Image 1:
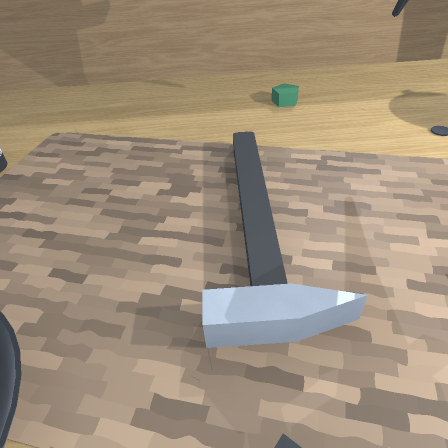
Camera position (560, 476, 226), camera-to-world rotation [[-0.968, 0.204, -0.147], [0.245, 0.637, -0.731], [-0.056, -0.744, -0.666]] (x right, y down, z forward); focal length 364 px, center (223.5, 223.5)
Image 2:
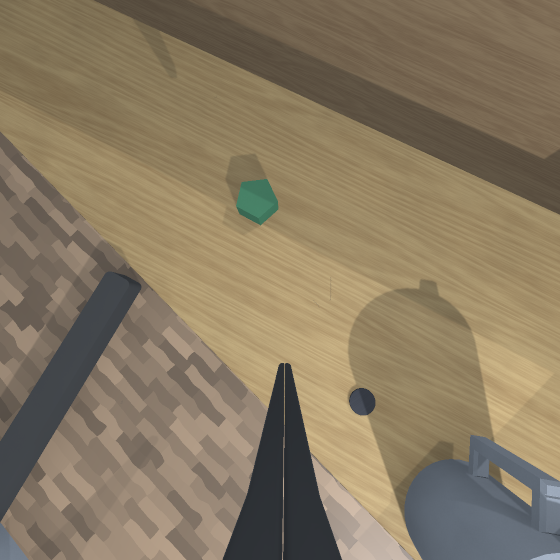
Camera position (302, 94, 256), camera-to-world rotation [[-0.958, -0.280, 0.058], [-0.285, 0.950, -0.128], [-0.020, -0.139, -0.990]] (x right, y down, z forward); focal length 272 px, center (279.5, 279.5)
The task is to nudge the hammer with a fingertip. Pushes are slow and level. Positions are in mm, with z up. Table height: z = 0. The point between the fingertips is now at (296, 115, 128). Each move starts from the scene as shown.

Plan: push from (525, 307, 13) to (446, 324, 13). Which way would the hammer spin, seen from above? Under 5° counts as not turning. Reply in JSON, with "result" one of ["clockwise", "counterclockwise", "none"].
{"result": "clockwise"}

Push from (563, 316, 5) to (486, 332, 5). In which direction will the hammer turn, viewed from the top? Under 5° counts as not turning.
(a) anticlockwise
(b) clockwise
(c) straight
a

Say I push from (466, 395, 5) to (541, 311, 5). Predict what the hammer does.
It slides, and turns clockwise by about 20° (seen from above).

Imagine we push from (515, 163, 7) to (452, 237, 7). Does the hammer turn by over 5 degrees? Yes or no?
Yes

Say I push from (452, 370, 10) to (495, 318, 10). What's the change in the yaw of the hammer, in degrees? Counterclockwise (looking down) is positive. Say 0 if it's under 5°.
24

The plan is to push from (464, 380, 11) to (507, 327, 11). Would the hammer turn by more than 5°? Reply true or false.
false

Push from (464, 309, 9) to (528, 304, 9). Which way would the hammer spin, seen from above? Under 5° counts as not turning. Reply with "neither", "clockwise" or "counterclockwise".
counterclockwise

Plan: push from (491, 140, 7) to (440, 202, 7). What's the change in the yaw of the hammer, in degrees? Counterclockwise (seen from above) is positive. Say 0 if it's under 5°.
-21
